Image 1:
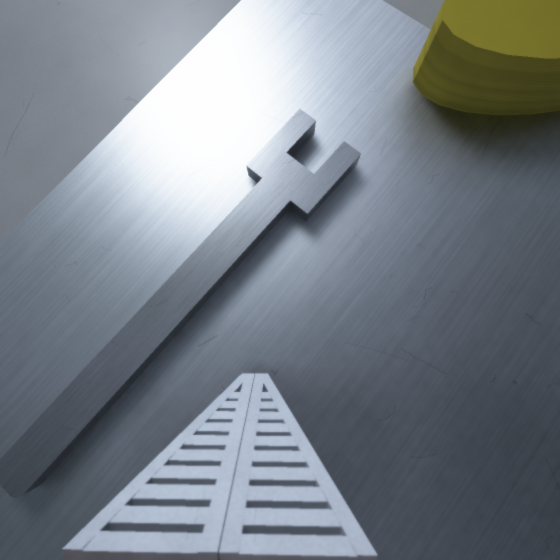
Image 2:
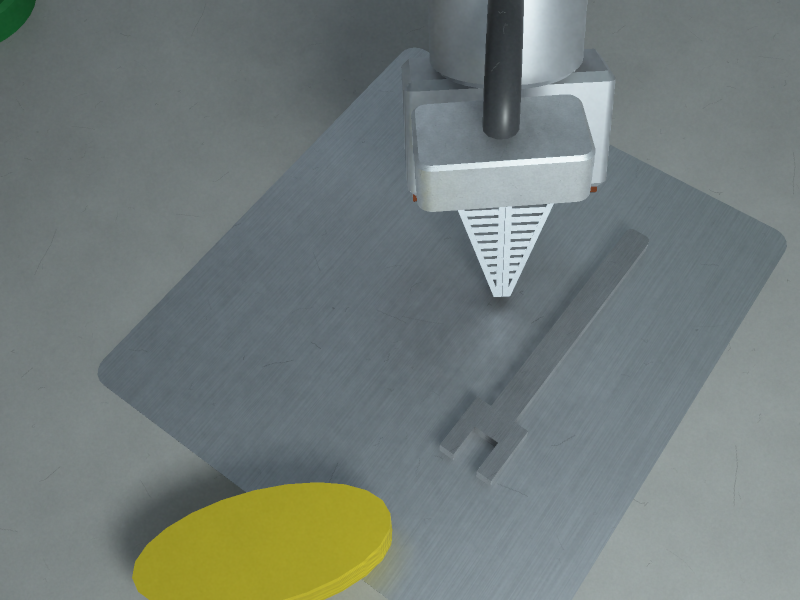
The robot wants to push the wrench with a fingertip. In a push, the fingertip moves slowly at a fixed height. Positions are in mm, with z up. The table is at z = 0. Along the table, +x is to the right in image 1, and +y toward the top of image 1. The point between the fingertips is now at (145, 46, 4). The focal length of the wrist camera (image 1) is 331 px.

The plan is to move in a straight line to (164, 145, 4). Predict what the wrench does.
It slides, and turns counterclockwise by about 20° (seen from above).
